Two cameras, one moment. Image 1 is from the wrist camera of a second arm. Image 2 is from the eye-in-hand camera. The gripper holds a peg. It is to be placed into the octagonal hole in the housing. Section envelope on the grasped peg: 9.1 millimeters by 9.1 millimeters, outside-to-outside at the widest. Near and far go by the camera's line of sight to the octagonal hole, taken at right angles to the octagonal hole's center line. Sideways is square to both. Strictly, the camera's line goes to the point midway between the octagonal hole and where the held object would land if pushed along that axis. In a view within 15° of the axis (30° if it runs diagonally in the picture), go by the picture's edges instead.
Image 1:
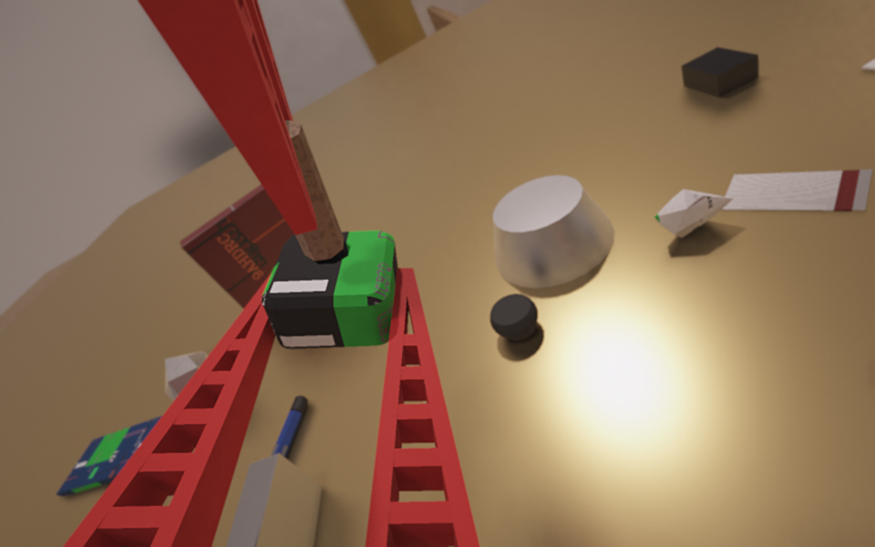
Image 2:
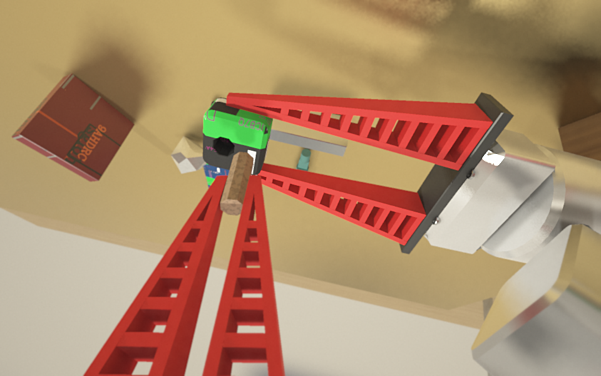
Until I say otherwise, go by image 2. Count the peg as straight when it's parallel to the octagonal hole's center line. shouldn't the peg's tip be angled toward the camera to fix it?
no
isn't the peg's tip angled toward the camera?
yes
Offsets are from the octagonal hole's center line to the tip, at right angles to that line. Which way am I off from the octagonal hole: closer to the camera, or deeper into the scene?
Closer to the camera.
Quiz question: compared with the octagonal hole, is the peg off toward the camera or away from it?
Toward it
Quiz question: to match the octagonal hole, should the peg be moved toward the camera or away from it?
Away from it
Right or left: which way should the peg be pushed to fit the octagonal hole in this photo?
It should be pushed to the left.
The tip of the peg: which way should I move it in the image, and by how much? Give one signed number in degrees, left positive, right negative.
-6.7°
